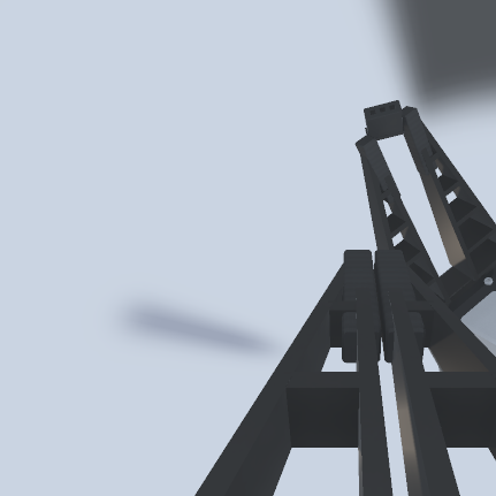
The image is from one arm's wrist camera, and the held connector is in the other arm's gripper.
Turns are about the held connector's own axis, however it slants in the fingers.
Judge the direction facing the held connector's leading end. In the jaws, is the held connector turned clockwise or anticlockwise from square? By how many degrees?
Clockwise, 27 deg
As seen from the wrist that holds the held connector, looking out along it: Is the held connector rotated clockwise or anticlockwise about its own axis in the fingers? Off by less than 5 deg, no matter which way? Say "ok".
Anticlockwise
